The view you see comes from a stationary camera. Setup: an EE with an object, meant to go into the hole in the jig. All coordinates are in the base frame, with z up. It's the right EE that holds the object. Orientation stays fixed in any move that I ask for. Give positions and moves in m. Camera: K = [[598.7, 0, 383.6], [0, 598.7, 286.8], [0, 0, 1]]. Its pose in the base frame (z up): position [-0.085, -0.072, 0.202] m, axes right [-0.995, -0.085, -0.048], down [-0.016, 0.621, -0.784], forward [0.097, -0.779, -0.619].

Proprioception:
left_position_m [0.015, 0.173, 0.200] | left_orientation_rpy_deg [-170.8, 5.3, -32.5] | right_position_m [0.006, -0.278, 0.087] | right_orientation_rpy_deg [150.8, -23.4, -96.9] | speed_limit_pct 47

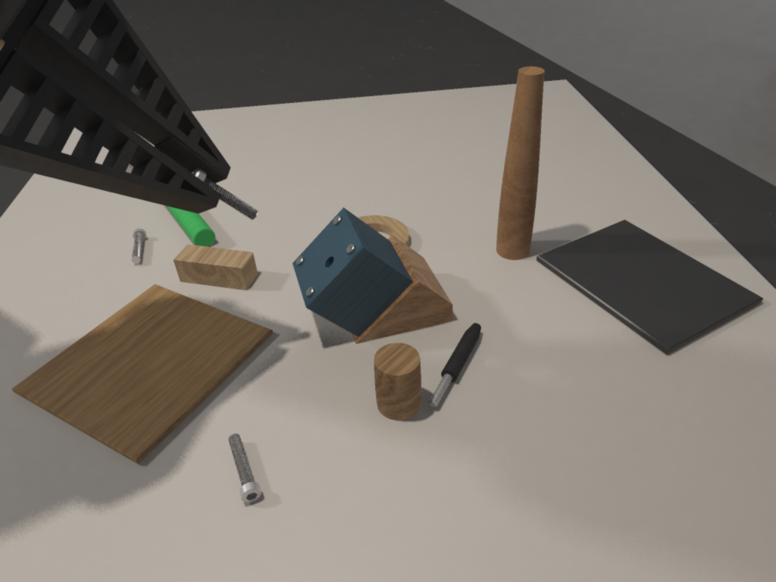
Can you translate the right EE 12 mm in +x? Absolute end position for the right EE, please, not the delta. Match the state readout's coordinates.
[0.018, -0.278, 0.087]

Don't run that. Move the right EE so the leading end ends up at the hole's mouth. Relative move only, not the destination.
[-0.027, -0.011, -0.032]
